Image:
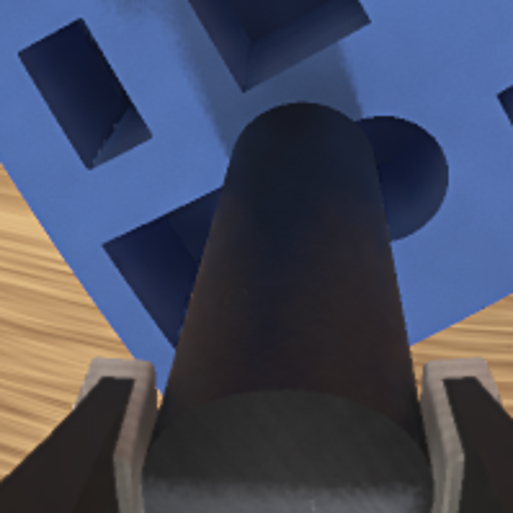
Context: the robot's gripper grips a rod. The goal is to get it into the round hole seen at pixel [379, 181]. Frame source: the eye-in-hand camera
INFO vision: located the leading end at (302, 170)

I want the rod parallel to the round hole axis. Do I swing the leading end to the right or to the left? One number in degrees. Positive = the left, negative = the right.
1.7
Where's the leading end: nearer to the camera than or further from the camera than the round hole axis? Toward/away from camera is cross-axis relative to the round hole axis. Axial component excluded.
Nearer
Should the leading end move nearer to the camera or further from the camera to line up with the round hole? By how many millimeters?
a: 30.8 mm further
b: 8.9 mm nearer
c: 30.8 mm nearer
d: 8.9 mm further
d
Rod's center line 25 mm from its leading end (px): (300, 217)
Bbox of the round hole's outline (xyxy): [310, 116, 448, 242]
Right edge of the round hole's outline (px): (448, 168)
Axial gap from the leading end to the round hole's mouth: 8.8 mm
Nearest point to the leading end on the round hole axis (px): (383, 196)
